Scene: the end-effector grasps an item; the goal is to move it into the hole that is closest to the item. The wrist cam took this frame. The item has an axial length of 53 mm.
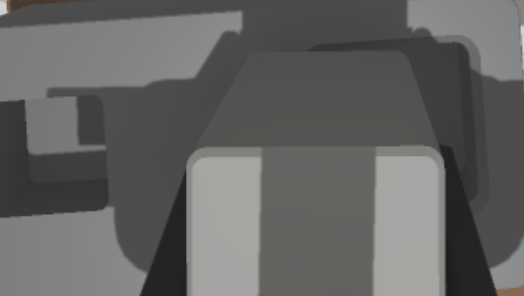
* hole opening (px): [394, 130]
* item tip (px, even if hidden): [327, 131]
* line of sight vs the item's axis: 20°
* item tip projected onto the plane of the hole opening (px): [328, 127]
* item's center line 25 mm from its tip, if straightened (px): [325, 182]

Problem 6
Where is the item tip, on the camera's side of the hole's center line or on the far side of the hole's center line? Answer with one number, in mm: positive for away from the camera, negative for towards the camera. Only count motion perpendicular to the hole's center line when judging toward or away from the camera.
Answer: -2.1

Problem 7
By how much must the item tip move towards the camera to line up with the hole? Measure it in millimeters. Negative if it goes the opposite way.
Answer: -2.1

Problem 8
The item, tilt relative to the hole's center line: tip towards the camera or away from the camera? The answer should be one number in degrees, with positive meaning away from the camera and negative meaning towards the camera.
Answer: -1

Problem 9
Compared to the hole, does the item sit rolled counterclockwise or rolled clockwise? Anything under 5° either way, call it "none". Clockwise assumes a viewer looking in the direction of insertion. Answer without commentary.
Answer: none

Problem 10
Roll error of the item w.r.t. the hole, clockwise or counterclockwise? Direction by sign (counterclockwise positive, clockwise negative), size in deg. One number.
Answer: -4
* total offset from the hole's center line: 14.3 mm
